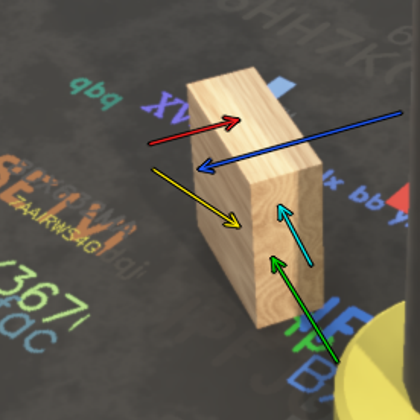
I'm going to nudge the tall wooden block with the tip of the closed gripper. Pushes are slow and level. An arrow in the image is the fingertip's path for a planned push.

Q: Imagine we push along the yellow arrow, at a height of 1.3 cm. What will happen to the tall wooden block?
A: It slides along with almost no turn.
